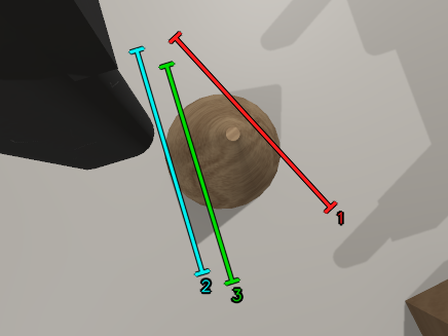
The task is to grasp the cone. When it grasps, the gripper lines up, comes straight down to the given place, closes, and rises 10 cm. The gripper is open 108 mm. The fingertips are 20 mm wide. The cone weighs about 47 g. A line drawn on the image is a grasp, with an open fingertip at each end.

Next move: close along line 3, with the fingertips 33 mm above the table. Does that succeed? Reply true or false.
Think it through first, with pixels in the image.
Open fingertips: [166, 65] and [232, 281]
Way in: clear.
The fingers overlap it by 20 mm from their tips.
They meet a corner or a slope.
That's too steep for friction to hold.
Answer: false
